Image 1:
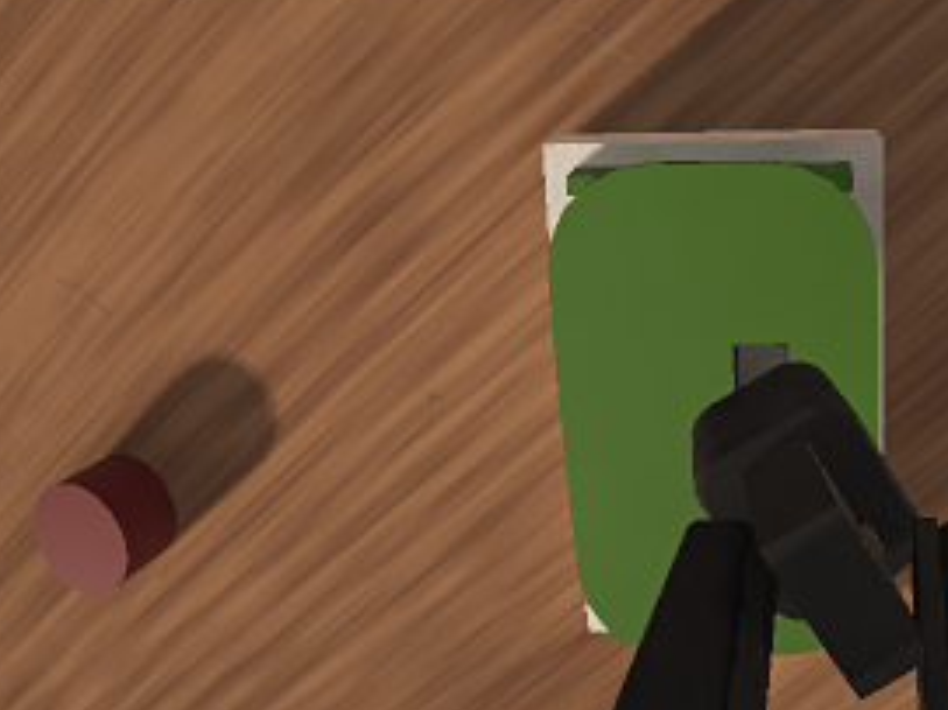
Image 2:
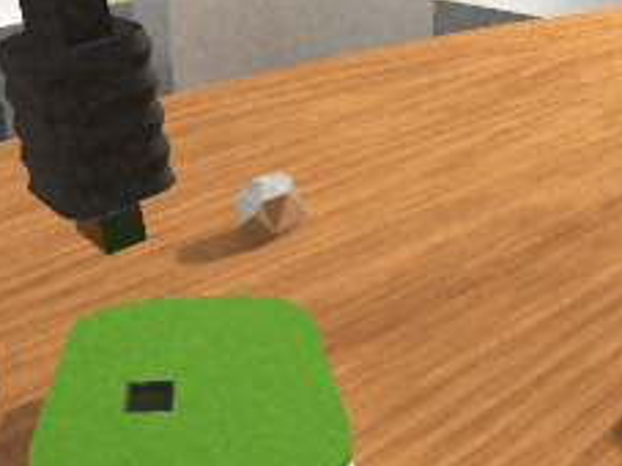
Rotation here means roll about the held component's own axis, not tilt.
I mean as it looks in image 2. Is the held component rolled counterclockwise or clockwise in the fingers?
Counterclockwise
